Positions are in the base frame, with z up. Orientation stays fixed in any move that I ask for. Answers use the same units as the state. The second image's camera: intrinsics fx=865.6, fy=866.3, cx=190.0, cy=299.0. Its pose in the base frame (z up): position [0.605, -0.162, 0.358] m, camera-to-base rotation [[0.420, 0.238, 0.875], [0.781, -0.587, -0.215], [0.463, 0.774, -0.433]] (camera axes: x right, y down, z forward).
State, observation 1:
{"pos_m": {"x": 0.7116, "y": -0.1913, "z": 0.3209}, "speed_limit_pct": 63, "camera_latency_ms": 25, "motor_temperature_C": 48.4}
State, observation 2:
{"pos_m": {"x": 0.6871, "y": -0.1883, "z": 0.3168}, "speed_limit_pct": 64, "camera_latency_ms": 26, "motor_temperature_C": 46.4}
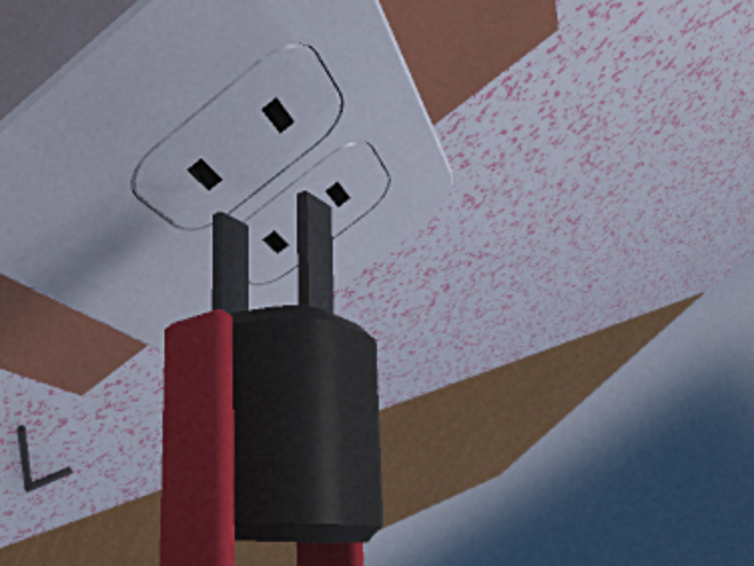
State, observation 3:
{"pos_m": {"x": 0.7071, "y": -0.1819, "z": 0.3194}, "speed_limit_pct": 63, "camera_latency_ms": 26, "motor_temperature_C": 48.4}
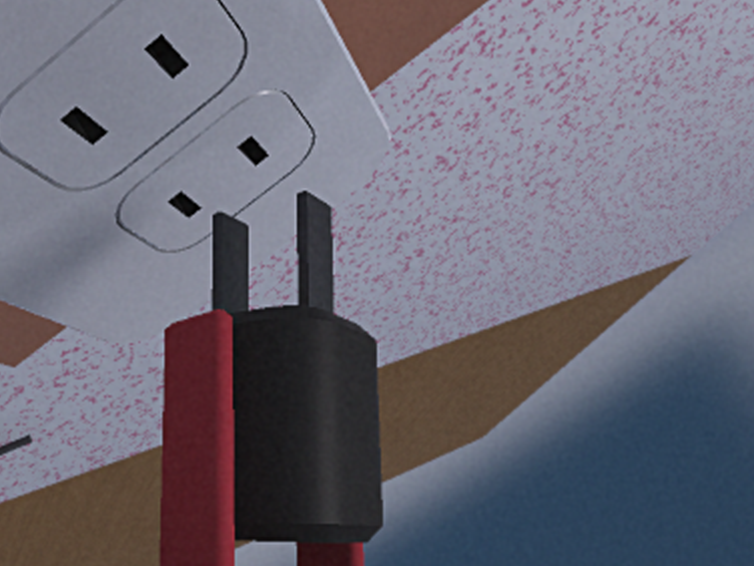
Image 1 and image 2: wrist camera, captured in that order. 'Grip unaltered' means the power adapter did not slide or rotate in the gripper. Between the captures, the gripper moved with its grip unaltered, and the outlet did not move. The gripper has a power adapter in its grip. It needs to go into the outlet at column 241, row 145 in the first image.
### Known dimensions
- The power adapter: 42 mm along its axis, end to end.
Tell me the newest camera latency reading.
26 ms
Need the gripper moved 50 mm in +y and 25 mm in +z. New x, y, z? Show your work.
Now at {"x": 0.7071, "y": -0.1819, "z": 0.3194}
Move by {"x": 0.0000, "y": 0.0500, "z": 0.0250}
x: 0.7071 + 0.0000 = 0.7071
y: -0.1819 + 0.0500 = -0.1319
z: 0.3194 + 0.0250 = 0.3444
So: {"x": 0.7071, "y": -0.1319, "z": 0.3444}
